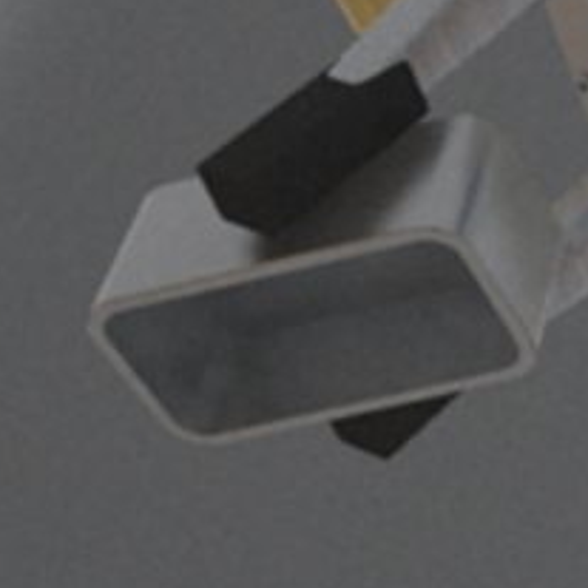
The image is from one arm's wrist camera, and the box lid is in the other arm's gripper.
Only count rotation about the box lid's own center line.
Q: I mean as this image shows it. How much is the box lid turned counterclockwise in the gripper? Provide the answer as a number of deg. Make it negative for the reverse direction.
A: 6

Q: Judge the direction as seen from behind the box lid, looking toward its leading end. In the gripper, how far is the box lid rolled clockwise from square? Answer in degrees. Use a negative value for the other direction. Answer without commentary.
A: 6
